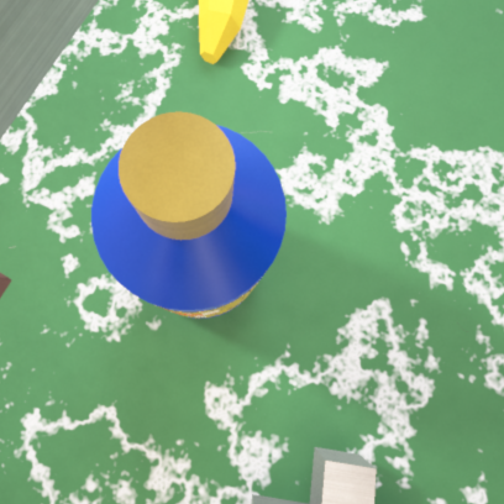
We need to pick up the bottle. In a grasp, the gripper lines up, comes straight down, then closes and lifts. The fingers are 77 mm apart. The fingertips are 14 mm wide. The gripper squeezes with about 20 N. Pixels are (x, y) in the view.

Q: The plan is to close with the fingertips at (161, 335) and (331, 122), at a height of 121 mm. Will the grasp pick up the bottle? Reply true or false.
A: false
